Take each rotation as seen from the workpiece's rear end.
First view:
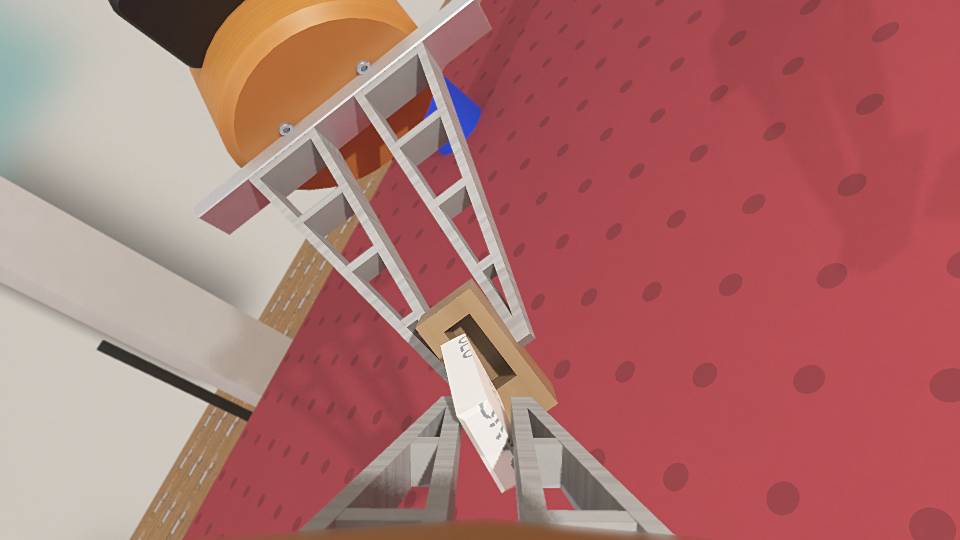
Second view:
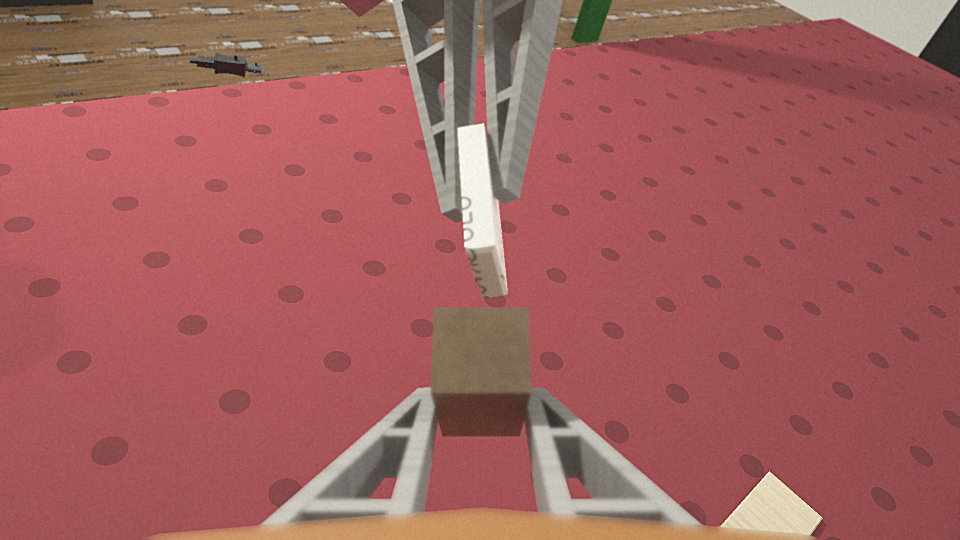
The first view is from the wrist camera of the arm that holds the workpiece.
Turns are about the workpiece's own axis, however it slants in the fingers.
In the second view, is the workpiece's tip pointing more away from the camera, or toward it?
Toward
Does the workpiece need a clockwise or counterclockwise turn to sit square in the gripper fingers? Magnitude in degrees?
27.2° clockwise
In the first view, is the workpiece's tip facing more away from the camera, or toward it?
Away
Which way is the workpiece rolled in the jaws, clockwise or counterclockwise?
Counterclockwise
